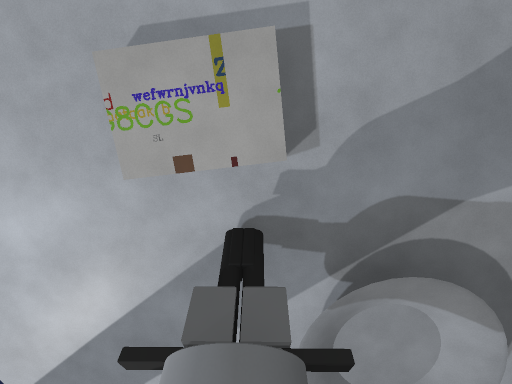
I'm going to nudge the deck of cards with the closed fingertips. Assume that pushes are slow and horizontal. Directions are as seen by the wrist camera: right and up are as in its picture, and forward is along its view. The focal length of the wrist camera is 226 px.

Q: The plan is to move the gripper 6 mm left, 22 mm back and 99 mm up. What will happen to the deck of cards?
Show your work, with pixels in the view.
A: The push goes from (244, 236) to (232, 76).
In the view, it goes mostly up.
The center of mass is at (198, 110).
The push's line passes right of the center of mass.
Pushing up, right of the center of mass, turns it counterclockwise.
Answer: It slides, and turns counterclockwise by about 45° (seen from above).
